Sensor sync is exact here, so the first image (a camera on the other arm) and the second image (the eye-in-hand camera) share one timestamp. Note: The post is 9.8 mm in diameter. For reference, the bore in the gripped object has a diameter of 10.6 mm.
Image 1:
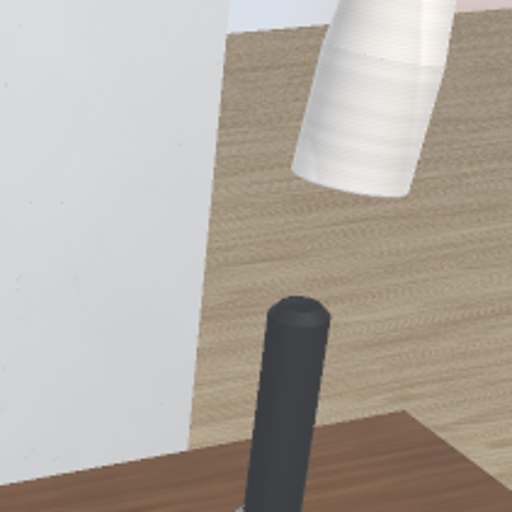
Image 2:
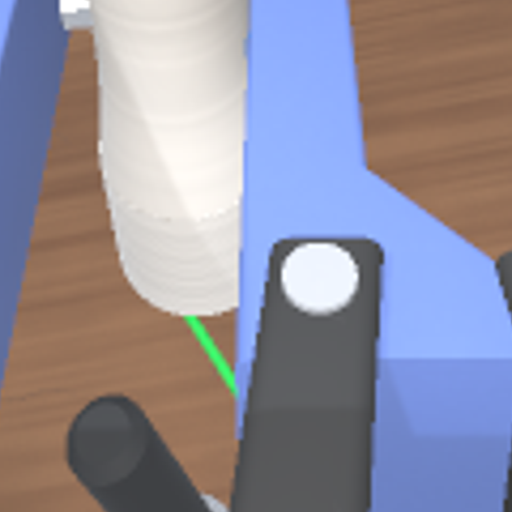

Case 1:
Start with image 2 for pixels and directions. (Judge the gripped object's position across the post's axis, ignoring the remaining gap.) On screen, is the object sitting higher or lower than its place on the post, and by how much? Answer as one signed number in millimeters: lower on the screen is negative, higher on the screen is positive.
+15 mm
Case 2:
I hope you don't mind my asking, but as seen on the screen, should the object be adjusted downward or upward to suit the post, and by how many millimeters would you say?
Downward, 15 mm
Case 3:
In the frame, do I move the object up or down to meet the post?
down
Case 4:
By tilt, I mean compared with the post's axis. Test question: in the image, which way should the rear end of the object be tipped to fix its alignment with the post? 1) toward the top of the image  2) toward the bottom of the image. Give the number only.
2
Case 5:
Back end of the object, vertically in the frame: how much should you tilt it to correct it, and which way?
3.2°, down
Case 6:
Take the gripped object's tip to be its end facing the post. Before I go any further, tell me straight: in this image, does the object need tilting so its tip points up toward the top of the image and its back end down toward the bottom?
Yes
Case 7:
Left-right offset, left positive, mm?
-14 mm
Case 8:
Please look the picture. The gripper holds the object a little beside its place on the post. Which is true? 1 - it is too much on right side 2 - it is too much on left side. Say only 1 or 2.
1
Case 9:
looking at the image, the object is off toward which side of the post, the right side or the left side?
the right side
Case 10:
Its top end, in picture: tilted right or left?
right
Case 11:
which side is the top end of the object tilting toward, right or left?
right
